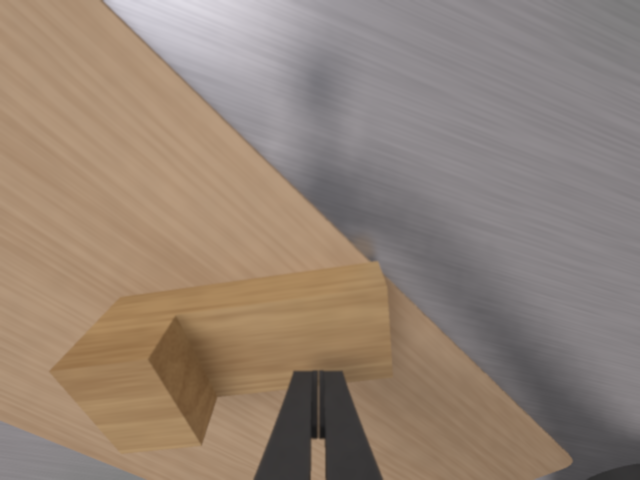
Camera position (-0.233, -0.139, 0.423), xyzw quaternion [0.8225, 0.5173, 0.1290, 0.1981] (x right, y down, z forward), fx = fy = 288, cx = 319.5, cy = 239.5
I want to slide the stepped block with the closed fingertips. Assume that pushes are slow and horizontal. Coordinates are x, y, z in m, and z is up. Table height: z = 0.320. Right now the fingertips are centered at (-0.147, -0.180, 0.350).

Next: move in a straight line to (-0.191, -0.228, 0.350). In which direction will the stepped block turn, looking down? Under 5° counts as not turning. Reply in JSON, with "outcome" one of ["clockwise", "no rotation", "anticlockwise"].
{"outcome": "anticlockwise"}

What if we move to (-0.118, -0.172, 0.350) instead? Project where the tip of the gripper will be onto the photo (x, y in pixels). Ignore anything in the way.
(367, 412)

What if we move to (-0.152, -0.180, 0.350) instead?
(312, 367)

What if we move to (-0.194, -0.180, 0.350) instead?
(252, 284)
